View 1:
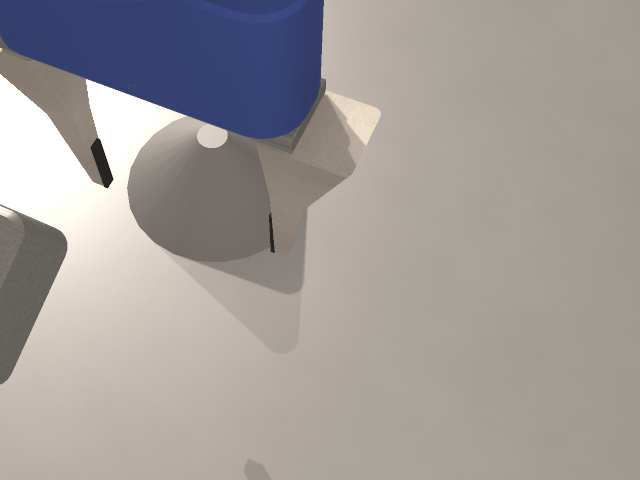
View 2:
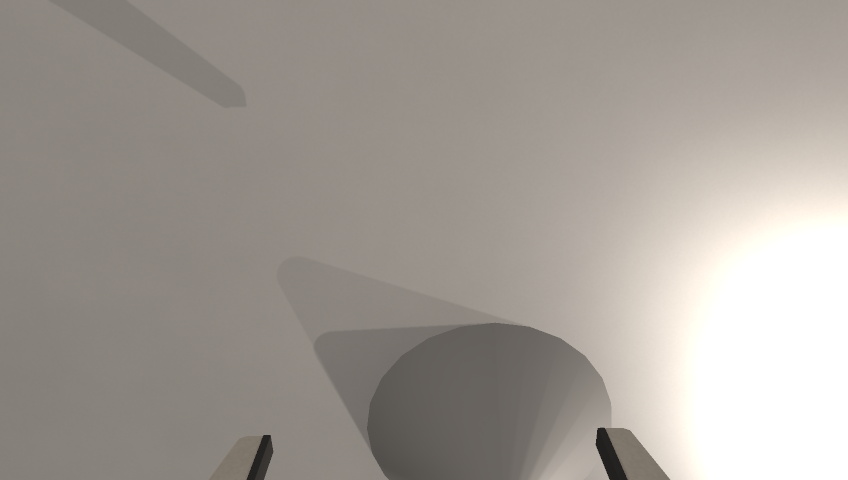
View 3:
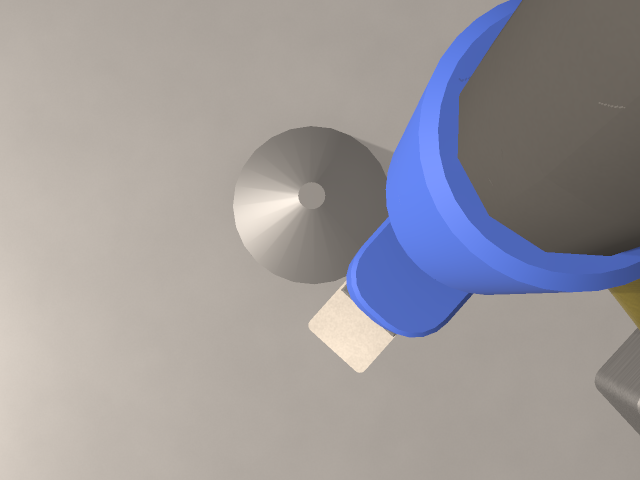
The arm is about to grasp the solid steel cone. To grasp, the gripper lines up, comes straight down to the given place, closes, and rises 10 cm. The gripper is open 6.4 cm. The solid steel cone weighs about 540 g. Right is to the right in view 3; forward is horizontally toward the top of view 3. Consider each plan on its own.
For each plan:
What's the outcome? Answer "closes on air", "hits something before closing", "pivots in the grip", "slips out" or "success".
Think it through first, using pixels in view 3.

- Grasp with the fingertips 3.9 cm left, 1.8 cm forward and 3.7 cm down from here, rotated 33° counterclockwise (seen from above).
Open fingertips: (322, 268) and (343, 136)
Their height above the table: 2.2 cm
Way in: clear.
The fingers overlap it by 1.1 cm from their tips.
They meet a corner or a slope.
That's too steep for friction to hold.
Answer: slips out

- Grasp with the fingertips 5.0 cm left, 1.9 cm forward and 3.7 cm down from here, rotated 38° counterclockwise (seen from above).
Open fingertips: (305, 266) and (315, 134)
Their height above the table: 2.3 cm
Way in: clear.
The fingers overlap it by 1.2 cm from their tips.
They meet a corner or a slope.
That's too steep for friction to hold.
Answer: slips out
